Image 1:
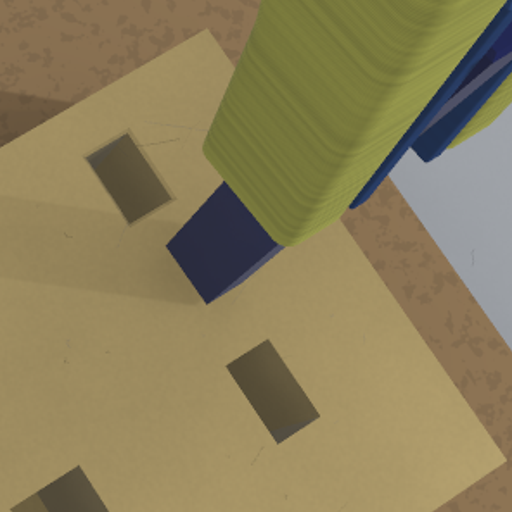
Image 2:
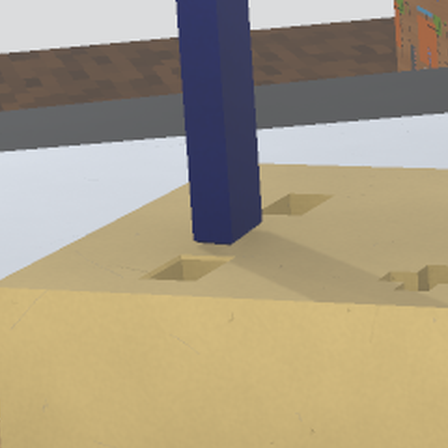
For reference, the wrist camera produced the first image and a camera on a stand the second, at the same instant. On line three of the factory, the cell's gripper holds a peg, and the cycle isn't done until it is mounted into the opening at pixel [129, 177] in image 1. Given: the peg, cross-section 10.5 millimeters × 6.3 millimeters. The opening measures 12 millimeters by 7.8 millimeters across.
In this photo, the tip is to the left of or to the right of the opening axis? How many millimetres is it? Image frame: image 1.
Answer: 10.1 mm right
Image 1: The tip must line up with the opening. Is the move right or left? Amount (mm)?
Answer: 10.1 mm left
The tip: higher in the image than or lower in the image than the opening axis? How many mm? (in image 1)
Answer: 13.5 mm lower
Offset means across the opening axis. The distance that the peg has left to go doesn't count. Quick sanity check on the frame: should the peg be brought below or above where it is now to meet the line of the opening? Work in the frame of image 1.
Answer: Above
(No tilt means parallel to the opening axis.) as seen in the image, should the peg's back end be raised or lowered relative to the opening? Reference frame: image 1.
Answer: it should be lowered.
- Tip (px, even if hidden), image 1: (202, 265)
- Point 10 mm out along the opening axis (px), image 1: (149, 157)
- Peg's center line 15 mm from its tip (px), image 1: (231, 237)
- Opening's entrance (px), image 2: (187, 267)
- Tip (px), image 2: (228, 234)
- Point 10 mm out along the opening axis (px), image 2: (182, 199)
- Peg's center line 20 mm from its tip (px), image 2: (219, 103)
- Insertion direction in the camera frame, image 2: [0.04, 0.98, 0.20]
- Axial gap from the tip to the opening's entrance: 0.5 mm
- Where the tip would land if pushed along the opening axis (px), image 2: (228, 237)
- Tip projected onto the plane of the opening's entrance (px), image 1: (201, 266)
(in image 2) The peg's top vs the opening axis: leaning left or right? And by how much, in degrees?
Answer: 0°
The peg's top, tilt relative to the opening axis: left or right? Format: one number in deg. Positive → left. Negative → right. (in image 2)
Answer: 0
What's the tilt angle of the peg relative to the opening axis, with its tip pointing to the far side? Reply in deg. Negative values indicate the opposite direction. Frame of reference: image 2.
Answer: 4
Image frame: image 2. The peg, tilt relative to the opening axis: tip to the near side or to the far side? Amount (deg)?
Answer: 4° to the far side
